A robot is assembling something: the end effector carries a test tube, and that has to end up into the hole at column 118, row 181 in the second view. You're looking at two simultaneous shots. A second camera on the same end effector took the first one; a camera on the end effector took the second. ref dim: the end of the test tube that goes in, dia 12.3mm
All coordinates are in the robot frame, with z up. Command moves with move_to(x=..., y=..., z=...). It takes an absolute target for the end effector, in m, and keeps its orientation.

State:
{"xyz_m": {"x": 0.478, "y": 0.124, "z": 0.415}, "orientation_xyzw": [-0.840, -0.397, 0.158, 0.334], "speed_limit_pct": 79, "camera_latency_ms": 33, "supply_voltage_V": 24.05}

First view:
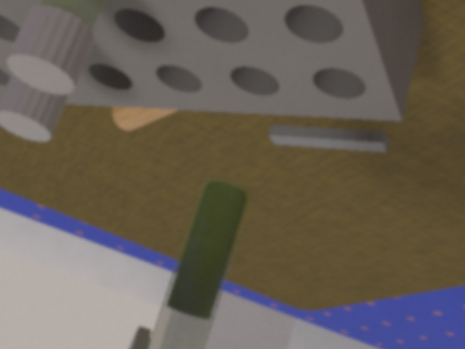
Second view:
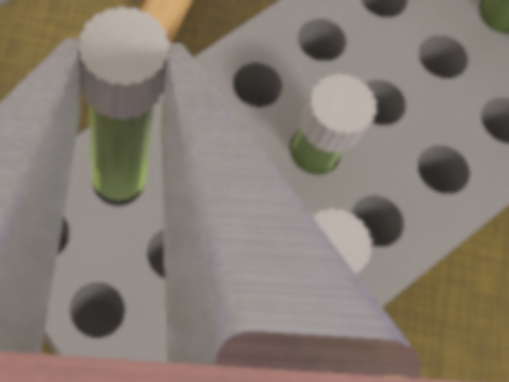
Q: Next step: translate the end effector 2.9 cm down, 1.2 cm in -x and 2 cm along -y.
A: move_to(x=0.466, y=0.104, z=0.386)
